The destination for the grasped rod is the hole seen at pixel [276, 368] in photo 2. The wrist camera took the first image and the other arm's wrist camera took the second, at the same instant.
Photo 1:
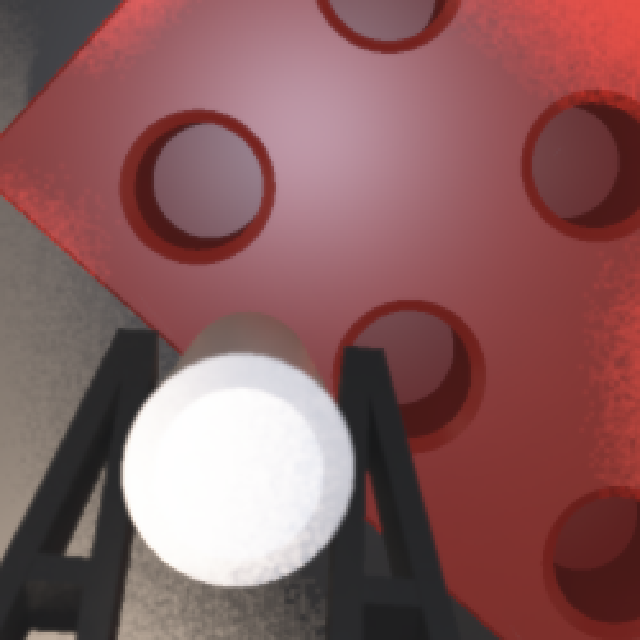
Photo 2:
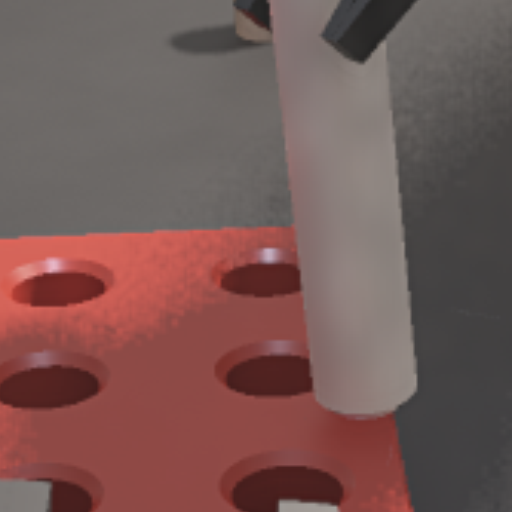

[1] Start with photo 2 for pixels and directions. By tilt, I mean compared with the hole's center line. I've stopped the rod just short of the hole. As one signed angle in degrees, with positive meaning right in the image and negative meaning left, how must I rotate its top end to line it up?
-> 4.5°
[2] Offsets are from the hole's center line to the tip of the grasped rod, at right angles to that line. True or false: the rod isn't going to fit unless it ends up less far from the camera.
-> False
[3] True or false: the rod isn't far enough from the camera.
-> True
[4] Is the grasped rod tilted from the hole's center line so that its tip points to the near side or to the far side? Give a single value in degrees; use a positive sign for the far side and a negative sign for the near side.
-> 2.0
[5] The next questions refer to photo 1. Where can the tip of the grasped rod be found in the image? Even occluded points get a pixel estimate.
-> x=247, y=374
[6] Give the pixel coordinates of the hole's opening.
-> x=409, y=376
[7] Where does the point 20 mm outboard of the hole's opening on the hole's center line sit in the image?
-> x=423, y=408
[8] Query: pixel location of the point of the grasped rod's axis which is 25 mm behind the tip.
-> x=245, y=394
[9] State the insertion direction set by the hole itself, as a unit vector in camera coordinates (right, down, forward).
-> [-0.07, 0.02, 1.00]
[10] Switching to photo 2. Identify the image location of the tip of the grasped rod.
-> x=366, y=400
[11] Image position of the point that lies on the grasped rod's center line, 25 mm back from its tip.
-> x=349, y=233
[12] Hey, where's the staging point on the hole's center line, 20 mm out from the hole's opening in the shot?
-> x=272, y=237
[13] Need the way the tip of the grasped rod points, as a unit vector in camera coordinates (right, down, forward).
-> [0.08, 0.91, 0.41]
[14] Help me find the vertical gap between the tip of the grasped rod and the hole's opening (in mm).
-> 1.7
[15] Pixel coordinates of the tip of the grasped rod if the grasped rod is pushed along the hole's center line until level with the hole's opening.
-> x=366, y=411
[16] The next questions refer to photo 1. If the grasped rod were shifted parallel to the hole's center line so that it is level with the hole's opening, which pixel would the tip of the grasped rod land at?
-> x=247, y=372
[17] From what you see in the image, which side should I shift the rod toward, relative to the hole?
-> The right
